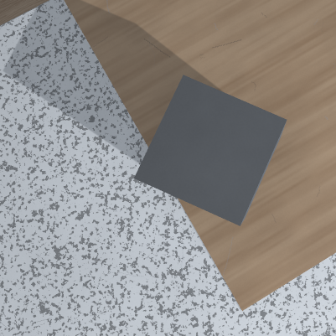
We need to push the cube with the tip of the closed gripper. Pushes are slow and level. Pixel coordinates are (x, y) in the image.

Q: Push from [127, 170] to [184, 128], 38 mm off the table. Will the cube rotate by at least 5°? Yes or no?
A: Yes
